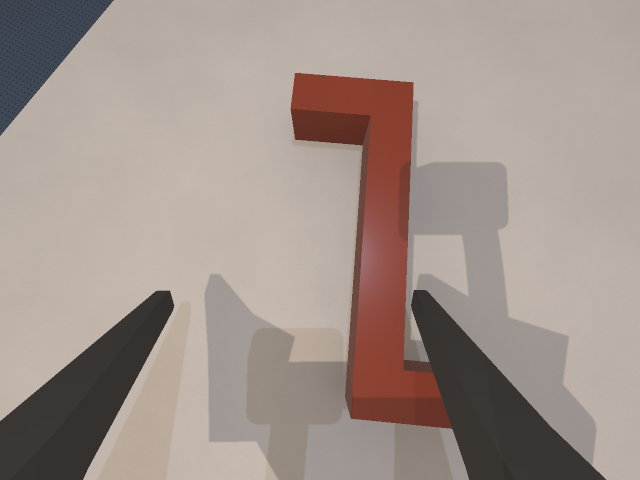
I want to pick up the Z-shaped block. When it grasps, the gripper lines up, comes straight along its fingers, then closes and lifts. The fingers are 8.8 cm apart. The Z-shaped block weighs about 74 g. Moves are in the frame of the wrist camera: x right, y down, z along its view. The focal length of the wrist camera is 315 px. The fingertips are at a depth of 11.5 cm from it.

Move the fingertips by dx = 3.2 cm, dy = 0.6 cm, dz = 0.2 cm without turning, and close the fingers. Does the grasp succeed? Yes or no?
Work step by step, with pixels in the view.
Open fingertips: (260, 314) and (496, 313)
Their height above the table: 1.9 cm
Way in: clear.
The fingers overlap it by 1.1 cm from their tips.
Width at the pads: 1.7 cm
Once gripped, the pads press on it head-on.
Weight: about 74 g
Center of mass: (379, 238)
The pads can hold that.
Answer: Yes
